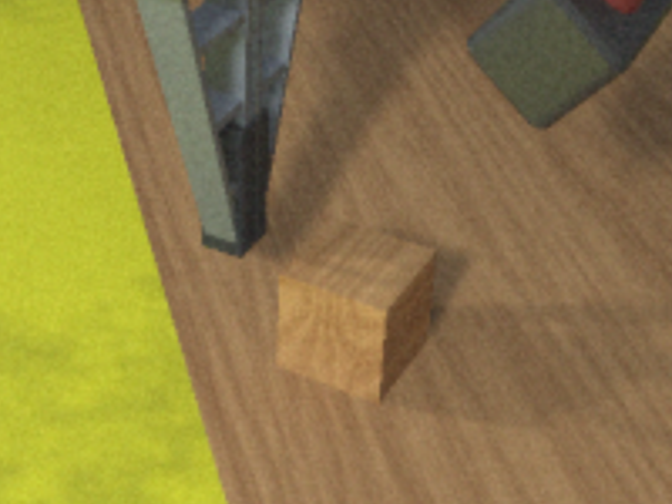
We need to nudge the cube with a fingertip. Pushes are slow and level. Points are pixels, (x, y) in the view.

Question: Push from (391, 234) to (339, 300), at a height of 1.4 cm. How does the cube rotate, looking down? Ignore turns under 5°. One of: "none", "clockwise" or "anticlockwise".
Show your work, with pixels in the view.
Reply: In the view, it goes mostly down.
The center of mass is at (356, 308).
The push's line passes left of the center of mass.
Pushing down, left of the center of mass, turns it counterclockwise.
Answer: anticlockwise
